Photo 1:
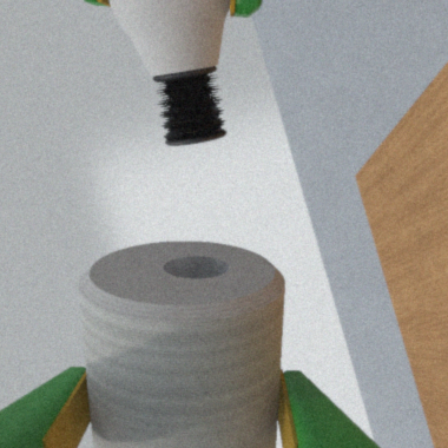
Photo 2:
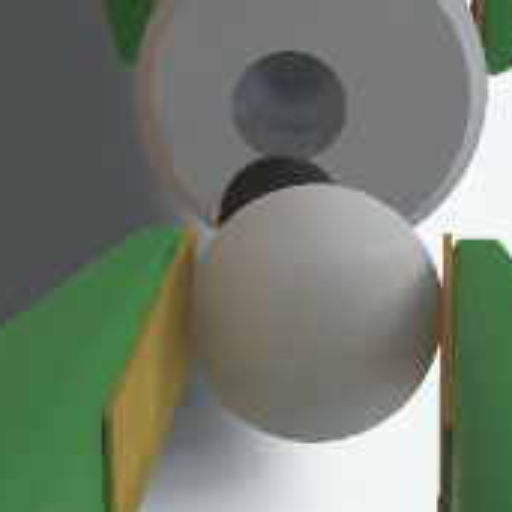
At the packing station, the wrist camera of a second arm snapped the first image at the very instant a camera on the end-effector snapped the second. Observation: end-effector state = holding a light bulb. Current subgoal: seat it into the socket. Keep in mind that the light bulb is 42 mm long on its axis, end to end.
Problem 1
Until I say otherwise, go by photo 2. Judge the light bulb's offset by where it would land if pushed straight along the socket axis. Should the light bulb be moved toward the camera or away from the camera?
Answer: toward the camera
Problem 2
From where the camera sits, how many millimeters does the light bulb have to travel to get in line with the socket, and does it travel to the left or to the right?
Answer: 0.8 mm, to the left
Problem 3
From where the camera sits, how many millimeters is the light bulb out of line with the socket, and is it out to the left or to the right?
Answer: 0.8 mm, to the right
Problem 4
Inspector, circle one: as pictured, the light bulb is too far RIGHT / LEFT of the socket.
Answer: Right
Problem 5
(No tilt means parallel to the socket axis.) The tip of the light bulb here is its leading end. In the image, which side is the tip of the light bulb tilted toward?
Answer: Left
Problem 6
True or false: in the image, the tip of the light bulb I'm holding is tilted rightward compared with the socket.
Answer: False
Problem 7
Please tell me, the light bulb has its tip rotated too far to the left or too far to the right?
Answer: Too far to the left.
